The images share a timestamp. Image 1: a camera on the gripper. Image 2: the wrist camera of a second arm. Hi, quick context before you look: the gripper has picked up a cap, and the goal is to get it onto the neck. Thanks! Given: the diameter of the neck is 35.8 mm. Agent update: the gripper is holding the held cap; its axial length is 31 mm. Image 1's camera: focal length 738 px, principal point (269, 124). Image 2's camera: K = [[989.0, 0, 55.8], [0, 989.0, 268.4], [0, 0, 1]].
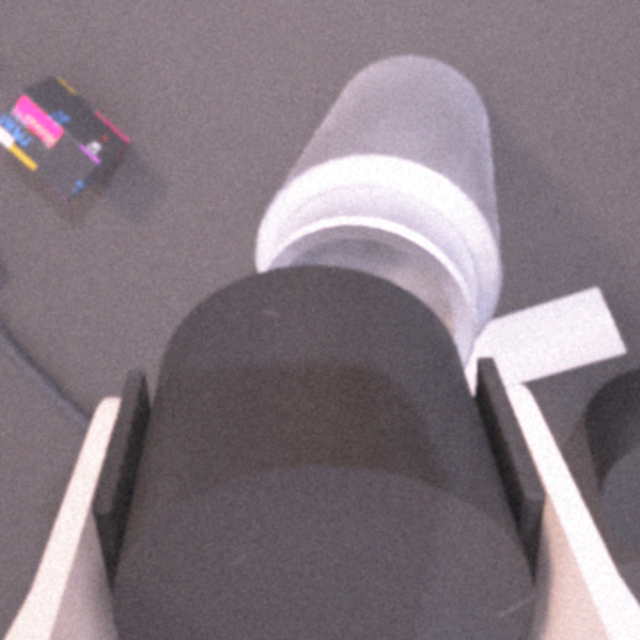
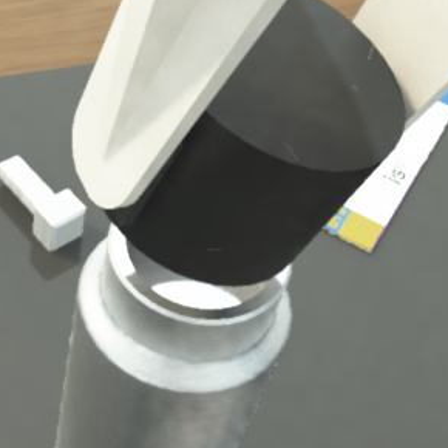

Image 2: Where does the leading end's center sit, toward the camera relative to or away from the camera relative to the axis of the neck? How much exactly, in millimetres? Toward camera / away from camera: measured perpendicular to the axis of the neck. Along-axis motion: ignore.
Toward, 2.8 mm

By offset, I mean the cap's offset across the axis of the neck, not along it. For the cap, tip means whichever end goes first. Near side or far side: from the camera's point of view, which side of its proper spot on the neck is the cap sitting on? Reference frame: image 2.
Near side

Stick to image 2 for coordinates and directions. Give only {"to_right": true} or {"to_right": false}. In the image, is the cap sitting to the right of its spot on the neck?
{"to_right": false}

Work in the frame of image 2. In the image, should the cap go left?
No

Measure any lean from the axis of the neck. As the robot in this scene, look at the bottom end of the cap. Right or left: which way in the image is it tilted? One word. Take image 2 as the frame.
left

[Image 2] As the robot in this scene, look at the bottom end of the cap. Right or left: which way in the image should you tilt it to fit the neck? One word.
right
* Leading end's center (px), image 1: (310, 390)
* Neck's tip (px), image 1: (360, 322)
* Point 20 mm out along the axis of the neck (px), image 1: (340, 402)
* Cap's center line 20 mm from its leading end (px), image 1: (317, 520)
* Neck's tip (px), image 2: (200, 245)
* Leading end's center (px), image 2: (197, 187)
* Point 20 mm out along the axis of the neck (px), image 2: (221, 175)
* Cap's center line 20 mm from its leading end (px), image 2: (251, 112)
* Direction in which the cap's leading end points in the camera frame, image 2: [-0.32, 0.55, 0.77]
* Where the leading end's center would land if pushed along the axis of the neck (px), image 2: (180, 251)
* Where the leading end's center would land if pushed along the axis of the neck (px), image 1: (333, 319)

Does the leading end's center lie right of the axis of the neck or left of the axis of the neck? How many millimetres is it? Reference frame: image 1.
Left, 4.3 mm

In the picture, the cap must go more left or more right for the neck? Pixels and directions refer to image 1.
More right

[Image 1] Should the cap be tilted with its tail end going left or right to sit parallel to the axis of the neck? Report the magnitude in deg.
Left, 14.6°

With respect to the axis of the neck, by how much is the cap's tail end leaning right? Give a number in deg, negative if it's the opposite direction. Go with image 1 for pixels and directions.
14.6
